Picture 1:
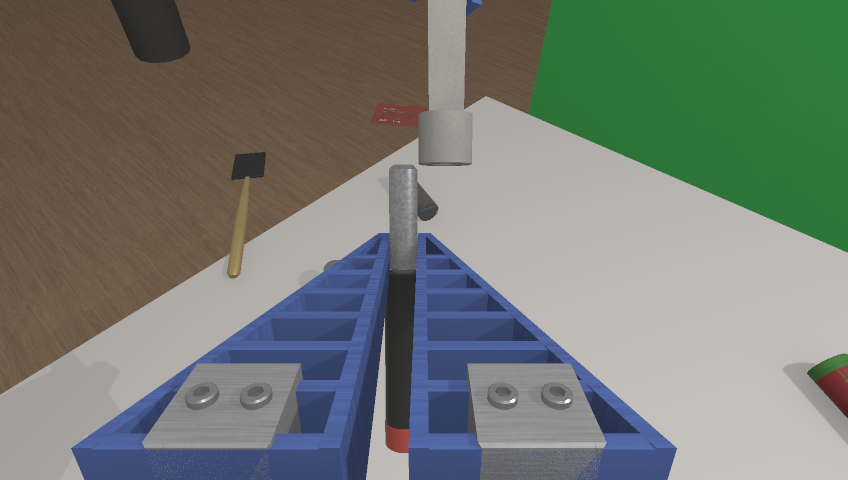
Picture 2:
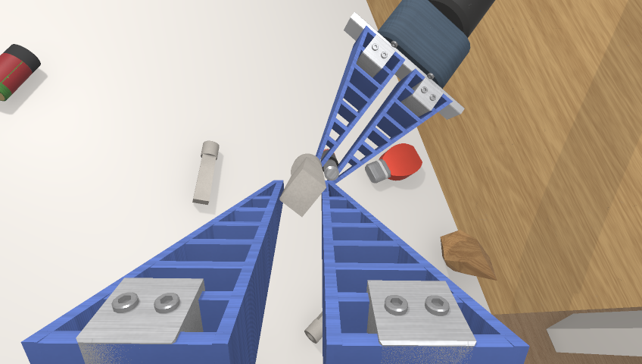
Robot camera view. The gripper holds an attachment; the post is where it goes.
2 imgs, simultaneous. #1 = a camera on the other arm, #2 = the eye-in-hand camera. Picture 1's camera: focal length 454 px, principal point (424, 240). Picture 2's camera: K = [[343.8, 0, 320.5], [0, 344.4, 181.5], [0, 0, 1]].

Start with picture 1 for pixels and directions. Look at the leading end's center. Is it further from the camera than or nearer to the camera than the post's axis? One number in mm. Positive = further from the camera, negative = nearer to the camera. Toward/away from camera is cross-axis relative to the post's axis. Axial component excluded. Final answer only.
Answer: 6.4
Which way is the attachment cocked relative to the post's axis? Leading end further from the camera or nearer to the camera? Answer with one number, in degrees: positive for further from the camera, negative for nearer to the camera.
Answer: 0.0
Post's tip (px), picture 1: (403, 165)
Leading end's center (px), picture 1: (445, 164)
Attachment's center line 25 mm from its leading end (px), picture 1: (445, 86)
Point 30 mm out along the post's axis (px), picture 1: (402, 66)
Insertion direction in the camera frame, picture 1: [0.00, 0.99, 0.10]
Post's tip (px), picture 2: (331, 173)
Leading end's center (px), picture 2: (307, 168)
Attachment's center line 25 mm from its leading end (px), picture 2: (306, 175)
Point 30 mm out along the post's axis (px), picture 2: (334, 183)
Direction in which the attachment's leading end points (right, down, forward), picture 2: [-0.01, -0.19, 0.98]
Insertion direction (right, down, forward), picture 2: [-0.01, -0.19, 0.98]
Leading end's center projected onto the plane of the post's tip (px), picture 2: (307, 168)
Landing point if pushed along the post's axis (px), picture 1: (445, 166)
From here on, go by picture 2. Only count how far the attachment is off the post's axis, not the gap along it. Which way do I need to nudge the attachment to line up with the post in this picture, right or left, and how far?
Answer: Right, 14.6 mm
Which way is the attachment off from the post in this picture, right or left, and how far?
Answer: Left, 14.6 mm
